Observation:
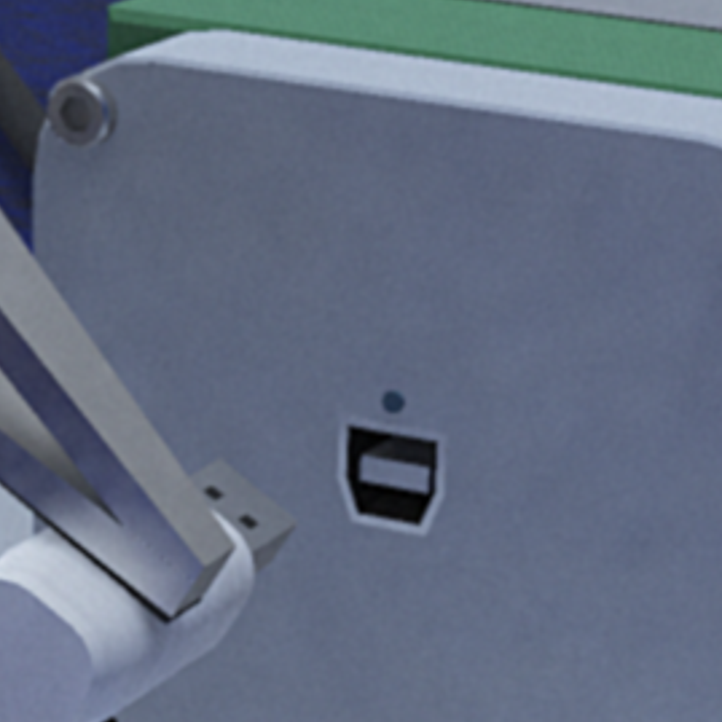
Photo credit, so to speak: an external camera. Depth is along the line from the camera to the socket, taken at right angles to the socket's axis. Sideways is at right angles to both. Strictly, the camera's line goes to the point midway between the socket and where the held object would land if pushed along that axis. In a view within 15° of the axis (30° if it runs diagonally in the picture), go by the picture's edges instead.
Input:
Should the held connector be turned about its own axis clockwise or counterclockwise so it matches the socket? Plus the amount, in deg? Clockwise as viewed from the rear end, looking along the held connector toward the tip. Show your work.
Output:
Across its tip, its midline runs from (198, 491) to (276, 555)
Matched to the socket, that would run from (191, 515) to (284, 532)
So it's rolled about 31° clockwise
So: counterclockwise, 31°
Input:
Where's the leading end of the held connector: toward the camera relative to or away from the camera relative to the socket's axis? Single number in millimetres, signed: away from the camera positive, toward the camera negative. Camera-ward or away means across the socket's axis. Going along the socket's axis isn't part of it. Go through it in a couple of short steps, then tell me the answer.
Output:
Tip at (237, 523), socket at (390, 476)
Gap along the axis ≈ 29.3 mm
Pushed straight in, it lands at (395, 428)
Its miss has a component of 29.6 px toward the camera
Scale that way ≈ 10.12 px/mm
Offset = 29.6 / 10.12 = 2.9 mm
So: -2.9
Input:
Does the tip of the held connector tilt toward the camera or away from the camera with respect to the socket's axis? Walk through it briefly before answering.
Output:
If it were straight, the held connector would be seen about 33° from end-on
It's seen about 29° from end-on
Its rear end leans 33 - 29 = 4° toward the camera, so its tip points away from the camera
So: away
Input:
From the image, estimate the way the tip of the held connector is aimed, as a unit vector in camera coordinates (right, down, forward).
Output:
[0.38, -0.31, 0.87]
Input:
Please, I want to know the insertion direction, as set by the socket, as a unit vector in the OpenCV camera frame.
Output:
[0.44, -0.33, 0.84]
